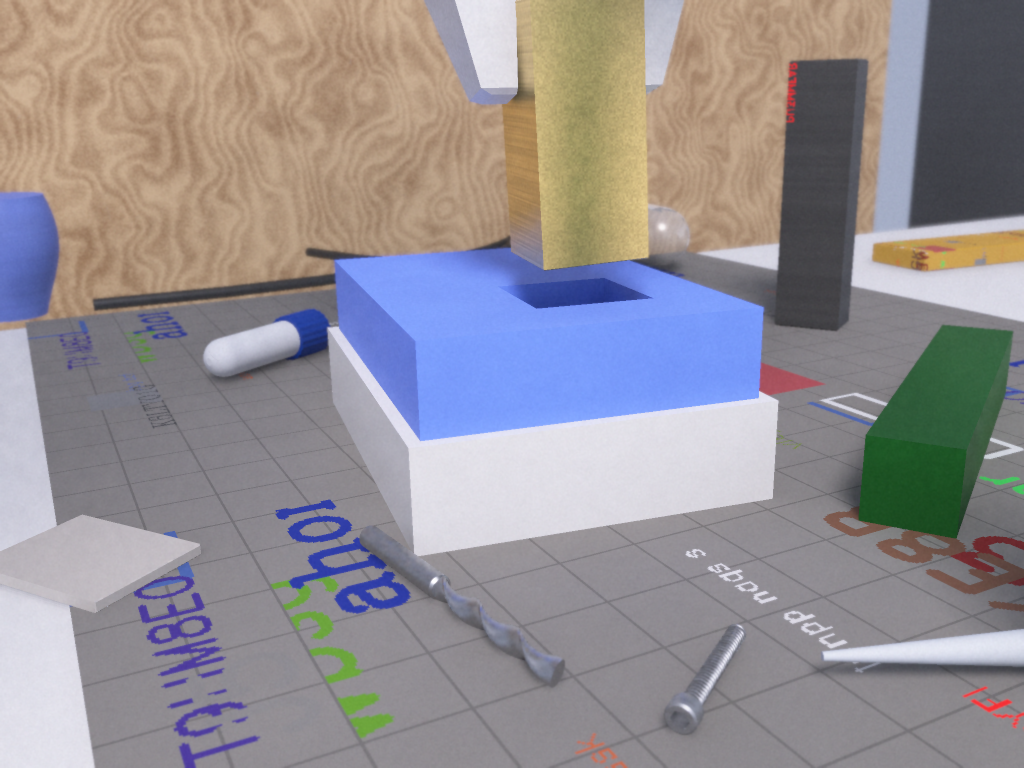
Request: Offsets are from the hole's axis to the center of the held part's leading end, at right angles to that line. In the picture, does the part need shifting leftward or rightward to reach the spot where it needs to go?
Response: It needs shifting leftward.

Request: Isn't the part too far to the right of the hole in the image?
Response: Yes

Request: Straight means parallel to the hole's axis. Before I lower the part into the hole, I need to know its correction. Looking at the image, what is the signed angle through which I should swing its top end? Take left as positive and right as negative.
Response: -2°

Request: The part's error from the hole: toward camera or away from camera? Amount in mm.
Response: Toward camera, 3.6 mm.

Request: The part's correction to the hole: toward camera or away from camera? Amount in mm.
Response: Away from camera, 3.6 mm.

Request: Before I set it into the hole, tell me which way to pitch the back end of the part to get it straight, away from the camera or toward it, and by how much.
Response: Away from the camera by 2°
